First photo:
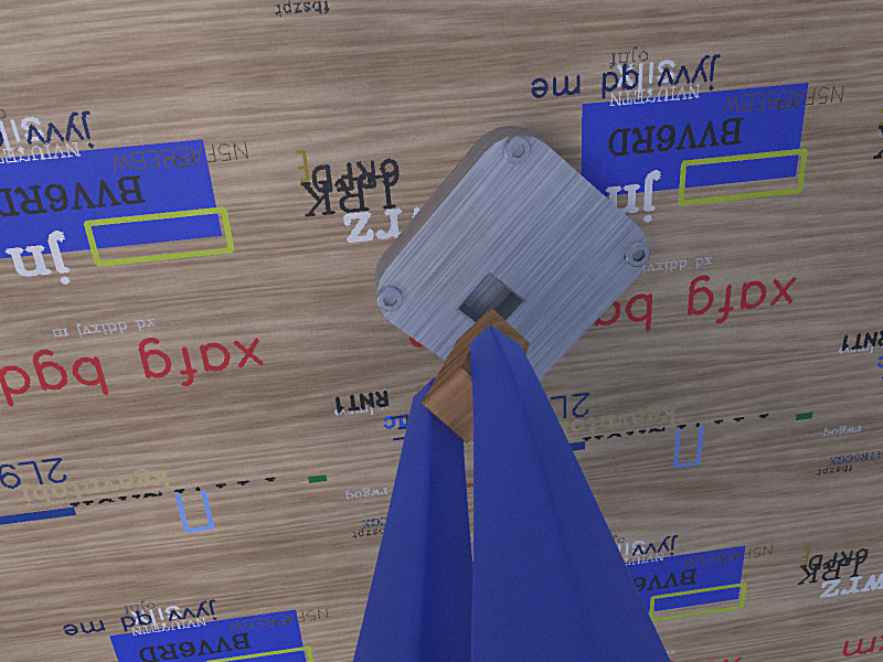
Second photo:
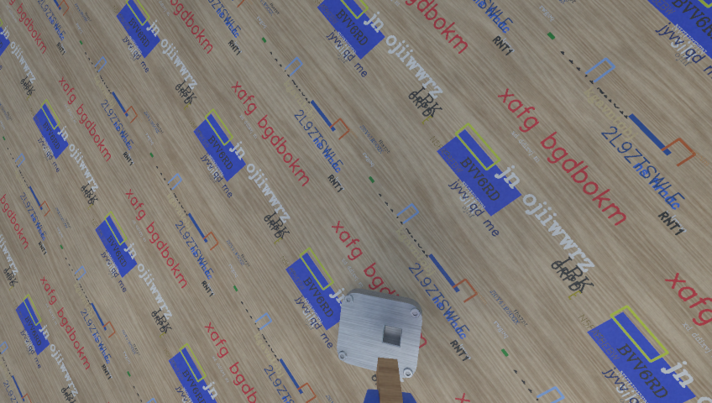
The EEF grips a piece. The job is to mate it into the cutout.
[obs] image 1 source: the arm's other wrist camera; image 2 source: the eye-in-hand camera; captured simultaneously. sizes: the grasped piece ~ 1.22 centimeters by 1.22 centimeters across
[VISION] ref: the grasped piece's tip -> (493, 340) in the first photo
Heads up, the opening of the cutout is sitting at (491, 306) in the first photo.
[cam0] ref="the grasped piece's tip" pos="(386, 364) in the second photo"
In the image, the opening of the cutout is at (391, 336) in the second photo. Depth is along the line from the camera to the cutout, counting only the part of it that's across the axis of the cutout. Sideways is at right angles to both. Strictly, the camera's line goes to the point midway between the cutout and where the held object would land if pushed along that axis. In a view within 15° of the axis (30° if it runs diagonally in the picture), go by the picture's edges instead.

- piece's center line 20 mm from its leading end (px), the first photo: (475, 380)
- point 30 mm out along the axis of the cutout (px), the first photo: (515, 358)
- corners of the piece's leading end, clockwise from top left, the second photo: (378, 357), (396, 358), (394, 371), (377, 370)
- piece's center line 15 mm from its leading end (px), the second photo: (388, 386)
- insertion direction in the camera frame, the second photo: [0.25, 0.00, 0.97]
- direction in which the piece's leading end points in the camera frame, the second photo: [0.04, -0.31, 0.95]
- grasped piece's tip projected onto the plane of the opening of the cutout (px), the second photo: (391, 344)
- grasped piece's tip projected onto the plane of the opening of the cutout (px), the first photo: (474, 294)

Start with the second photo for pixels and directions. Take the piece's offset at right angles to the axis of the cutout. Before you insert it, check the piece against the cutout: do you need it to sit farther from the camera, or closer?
Closer

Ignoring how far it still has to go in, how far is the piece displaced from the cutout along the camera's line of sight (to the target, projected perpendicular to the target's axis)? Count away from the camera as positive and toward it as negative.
+5.8 mm

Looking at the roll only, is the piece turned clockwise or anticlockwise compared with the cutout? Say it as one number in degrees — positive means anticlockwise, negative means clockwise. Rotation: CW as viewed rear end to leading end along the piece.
-0.3

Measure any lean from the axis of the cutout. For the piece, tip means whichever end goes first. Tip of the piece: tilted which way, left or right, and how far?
15.2° to the left

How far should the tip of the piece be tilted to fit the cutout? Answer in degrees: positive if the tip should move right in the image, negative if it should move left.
+15.2°

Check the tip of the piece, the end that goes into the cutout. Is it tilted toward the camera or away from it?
Toward the camera

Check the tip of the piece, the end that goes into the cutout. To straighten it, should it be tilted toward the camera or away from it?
Away from it

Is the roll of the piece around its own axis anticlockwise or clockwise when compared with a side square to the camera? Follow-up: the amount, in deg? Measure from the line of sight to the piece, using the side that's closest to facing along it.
10.1° clockwise

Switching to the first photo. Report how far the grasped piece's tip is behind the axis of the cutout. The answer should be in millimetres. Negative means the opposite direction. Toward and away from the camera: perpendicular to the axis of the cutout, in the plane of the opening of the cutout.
-5.1

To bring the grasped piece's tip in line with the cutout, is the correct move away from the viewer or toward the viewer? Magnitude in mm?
5.1 mm away
